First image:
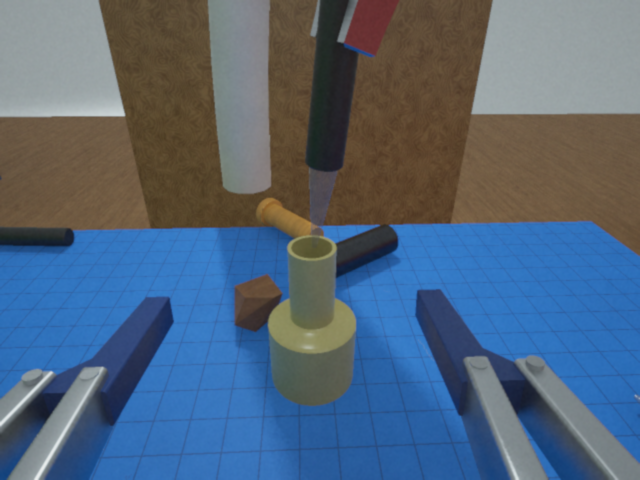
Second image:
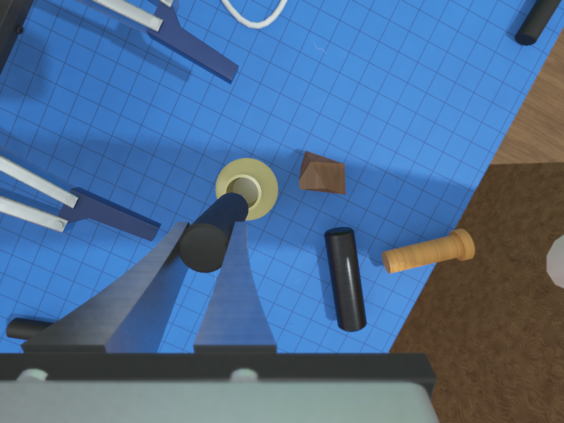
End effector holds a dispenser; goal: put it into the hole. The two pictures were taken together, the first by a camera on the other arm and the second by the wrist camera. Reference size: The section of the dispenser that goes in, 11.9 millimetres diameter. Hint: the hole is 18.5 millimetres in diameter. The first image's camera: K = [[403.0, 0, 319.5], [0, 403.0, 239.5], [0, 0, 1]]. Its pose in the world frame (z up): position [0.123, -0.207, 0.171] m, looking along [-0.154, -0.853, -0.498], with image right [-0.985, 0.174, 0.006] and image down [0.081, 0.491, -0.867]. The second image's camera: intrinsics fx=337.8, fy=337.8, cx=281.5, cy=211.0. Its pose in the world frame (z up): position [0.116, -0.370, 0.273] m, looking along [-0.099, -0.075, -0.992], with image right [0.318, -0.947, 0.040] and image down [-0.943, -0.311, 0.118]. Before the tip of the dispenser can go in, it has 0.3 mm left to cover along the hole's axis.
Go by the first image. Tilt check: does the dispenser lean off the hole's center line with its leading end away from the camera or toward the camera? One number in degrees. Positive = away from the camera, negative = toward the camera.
-0.5
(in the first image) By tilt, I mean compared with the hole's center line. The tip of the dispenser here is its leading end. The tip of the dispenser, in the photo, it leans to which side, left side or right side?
left
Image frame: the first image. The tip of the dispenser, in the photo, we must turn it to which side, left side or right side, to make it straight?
right
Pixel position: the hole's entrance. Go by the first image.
(311, 247)
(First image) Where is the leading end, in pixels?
(314, 246)
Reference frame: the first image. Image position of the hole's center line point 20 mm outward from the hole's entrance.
(311, 206)
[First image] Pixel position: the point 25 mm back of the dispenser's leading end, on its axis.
(320, 194)
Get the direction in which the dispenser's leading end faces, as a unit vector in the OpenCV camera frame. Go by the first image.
[-0.11, 0.87, 0.49]
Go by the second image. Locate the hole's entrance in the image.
(242, 193)
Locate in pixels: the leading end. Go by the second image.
(241, 195)
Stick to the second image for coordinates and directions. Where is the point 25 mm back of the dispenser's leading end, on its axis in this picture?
(235, 203)
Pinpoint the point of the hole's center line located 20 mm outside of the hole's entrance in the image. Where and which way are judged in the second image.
(239, 196)
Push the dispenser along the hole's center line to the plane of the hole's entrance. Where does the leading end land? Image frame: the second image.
(241, 195)
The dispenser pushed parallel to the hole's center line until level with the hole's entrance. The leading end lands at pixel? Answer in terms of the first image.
(314, 247)
